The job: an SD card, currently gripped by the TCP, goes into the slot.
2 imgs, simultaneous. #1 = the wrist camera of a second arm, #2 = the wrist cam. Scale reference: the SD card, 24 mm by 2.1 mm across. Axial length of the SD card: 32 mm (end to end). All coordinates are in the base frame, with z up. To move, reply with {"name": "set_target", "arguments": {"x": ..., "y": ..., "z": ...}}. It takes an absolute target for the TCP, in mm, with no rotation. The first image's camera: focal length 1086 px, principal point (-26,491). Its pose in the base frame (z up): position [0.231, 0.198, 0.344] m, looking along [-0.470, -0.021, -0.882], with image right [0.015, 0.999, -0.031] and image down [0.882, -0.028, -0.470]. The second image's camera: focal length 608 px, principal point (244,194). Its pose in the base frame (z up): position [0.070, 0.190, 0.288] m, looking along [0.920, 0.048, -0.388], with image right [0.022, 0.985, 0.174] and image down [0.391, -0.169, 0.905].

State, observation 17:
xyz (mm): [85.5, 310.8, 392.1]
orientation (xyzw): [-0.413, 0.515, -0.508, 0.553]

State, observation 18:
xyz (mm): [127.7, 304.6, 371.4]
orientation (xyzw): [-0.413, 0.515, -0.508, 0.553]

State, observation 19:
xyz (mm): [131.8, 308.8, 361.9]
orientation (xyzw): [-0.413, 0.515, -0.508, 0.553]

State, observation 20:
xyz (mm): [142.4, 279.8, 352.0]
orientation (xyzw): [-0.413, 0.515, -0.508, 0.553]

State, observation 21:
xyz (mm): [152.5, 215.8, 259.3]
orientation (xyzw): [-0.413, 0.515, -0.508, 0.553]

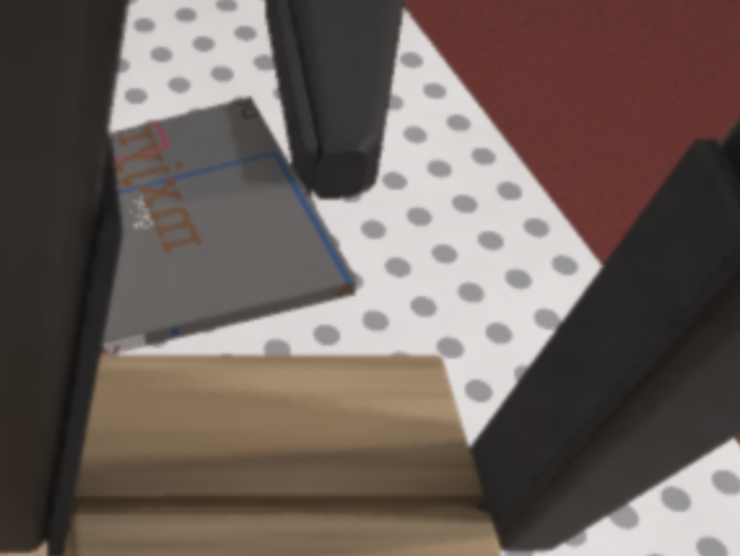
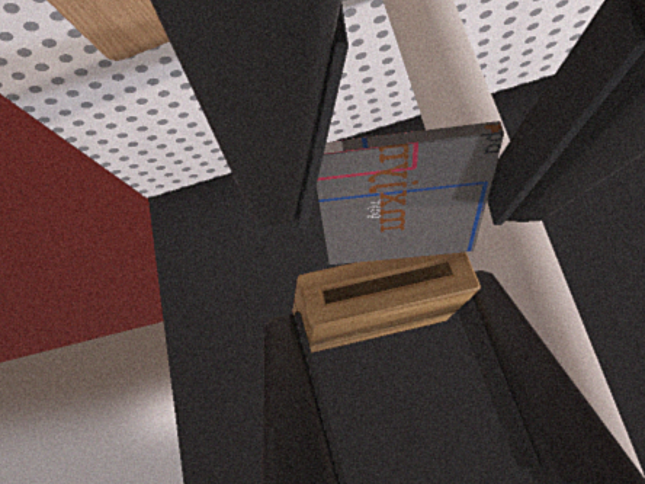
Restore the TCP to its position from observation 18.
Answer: {"name": "set_target", "arguments": {"x": 127.7, "y": 304.6, "z": 371.4}}
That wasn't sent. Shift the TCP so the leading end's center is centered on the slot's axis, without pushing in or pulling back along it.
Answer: {"name": "set_target", "arguments": {"x": 152.4, "y": 215.1, "z": 261.3}}
